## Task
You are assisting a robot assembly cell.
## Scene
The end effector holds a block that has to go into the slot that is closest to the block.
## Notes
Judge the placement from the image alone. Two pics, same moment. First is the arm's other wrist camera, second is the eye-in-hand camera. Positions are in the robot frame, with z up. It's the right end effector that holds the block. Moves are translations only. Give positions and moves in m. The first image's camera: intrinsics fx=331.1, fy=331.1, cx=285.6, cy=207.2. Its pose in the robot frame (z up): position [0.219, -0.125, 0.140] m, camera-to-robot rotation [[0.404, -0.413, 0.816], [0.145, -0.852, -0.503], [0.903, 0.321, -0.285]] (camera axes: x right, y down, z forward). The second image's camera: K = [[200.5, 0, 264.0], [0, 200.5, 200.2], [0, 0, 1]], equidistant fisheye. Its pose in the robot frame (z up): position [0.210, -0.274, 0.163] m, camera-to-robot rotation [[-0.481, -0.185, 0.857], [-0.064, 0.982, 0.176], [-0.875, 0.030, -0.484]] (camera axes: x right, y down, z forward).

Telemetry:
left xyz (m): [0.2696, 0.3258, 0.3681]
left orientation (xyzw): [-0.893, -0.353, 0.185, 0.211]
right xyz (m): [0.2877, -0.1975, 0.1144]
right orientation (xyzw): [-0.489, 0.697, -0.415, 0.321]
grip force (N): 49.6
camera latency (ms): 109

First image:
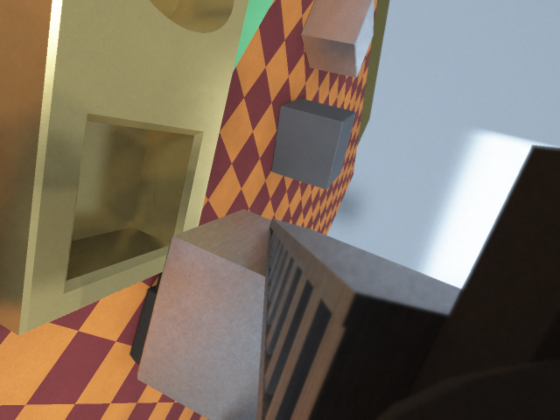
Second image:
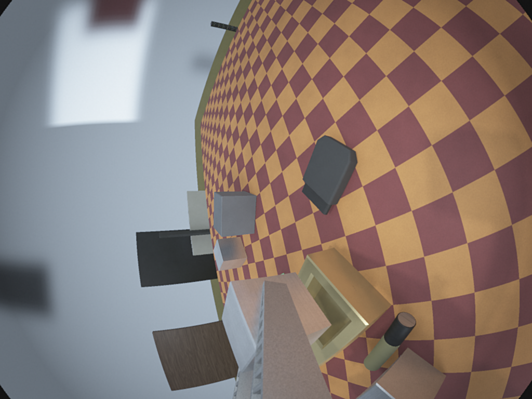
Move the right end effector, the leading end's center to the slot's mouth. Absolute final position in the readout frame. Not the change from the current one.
[0.2941, -0.1827, 0.0915]
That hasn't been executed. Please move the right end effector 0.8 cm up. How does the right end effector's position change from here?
[0.0000, 0.0000, 0.0080]
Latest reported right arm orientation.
[-0.489, 0.697, -0.415, 0.321]
